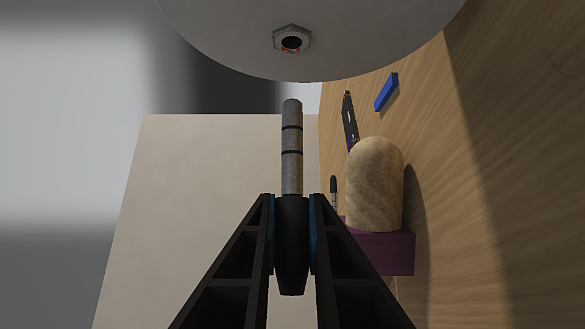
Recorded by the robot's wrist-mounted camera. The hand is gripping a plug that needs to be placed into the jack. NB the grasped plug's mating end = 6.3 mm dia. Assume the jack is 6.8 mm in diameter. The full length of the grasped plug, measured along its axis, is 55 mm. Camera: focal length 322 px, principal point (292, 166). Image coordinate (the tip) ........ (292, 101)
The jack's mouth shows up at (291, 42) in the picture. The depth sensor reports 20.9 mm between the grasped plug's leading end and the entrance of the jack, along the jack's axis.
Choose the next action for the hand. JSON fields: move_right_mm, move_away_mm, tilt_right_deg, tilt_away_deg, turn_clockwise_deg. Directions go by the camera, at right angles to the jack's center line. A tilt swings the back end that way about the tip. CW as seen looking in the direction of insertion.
{"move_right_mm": -0.2, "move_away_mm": 0.0, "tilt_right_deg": 0, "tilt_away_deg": 0, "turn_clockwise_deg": 0}
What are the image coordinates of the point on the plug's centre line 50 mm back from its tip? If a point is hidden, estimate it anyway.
(291, 272)
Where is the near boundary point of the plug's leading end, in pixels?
(292, 98)
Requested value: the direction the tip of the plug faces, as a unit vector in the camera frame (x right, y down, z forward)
[0.00, -0.97, 0.25]
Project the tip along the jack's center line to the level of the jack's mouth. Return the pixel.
(292, 42)
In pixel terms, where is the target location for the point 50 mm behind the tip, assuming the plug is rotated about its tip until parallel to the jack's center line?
(292, 273)
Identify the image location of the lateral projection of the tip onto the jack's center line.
(291, 101)
